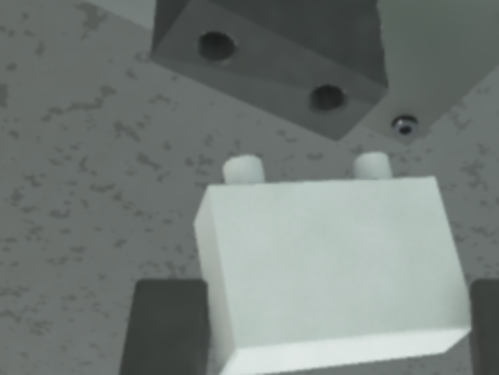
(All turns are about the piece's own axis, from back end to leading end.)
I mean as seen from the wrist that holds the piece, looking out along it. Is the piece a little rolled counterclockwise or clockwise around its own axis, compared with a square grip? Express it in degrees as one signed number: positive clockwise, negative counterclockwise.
18.1
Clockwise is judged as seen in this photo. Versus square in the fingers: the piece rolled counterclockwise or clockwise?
clockwise
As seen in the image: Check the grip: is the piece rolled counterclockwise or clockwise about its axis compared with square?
clockwise
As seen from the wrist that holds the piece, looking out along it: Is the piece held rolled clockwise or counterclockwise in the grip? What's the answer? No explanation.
clockwise
